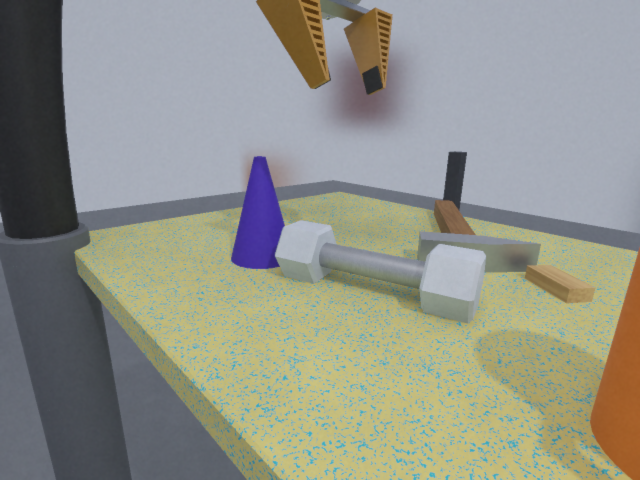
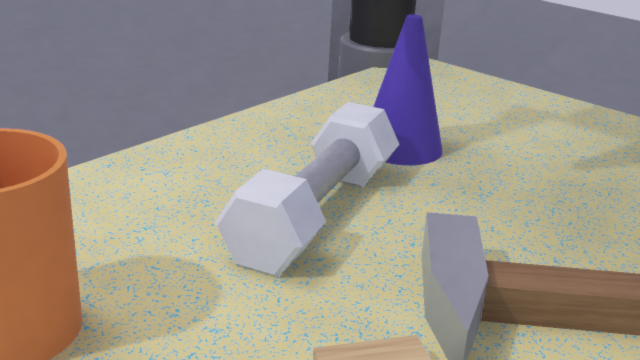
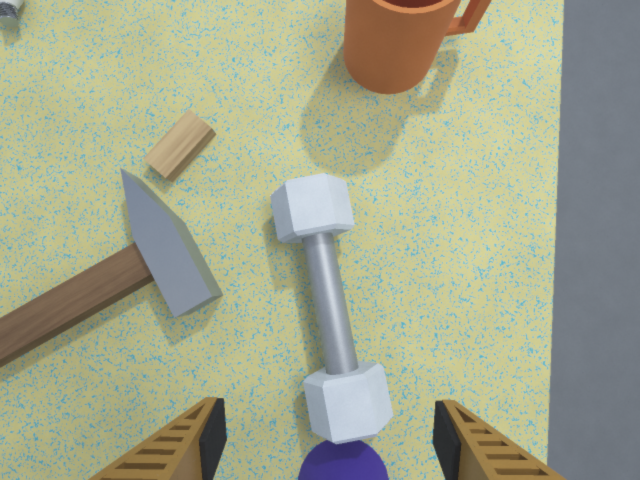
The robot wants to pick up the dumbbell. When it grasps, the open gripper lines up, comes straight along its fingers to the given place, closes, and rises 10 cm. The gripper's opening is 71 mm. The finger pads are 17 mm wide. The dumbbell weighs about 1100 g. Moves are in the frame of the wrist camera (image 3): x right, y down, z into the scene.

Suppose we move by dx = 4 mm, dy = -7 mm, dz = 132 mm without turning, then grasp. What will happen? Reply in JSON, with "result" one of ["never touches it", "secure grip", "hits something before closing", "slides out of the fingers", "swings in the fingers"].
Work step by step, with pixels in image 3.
Open fingertips: [278, 318] and [381, 319]
Their height above the table: 46 mm
Way in: clear.
Between the pads: nothing. They close 6 mm short of it.
Answer: {"result": "never touches it"}

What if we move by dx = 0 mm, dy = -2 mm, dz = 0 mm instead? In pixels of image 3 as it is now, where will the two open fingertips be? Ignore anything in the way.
[225, 413] and [433, 415]

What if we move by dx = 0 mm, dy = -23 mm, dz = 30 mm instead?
[243, 332] and [412, 333]

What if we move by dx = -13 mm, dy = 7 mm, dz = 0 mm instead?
[187, 439] and [393, 441]

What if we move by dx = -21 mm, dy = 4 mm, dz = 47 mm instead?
[205, 381] and [358, 382]

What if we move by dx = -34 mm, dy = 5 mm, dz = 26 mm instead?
[159, 401] and [331, 403]

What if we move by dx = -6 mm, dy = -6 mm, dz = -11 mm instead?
[198, 414] and [423, 416]
